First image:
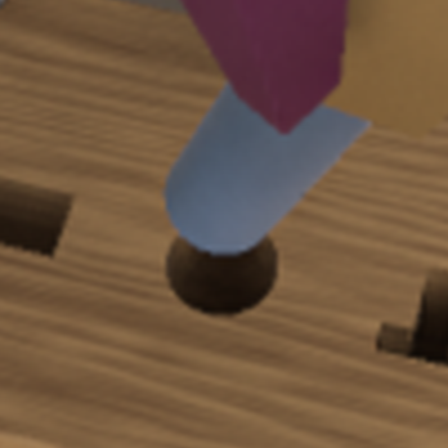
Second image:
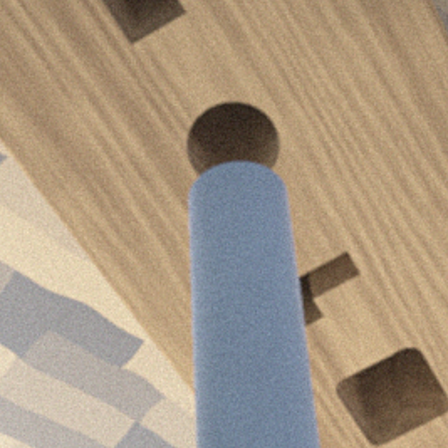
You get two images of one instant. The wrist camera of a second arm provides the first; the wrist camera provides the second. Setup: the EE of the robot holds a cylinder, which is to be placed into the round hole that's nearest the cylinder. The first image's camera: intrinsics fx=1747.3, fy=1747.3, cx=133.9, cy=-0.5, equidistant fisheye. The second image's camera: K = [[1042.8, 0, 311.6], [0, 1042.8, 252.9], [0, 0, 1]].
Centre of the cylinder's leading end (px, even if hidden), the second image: [237, 190]
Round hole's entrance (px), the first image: [222, 264]
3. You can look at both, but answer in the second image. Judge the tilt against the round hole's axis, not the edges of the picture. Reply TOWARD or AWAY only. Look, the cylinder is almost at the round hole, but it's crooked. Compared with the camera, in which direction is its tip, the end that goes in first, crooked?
TOWARD
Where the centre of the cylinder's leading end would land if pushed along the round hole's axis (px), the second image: [233, 145]
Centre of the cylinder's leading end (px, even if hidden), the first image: [218, 201]
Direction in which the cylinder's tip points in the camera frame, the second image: [-0.10, -0.72, 0.69]
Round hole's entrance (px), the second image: [233, 146]
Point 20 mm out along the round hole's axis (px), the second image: [238, 197]
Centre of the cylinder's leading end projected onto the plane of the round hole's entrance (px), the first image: [221, 264]
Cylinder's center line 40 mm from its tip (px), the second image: [255, 414]
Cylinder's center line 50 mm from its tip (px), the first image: [324, 66]
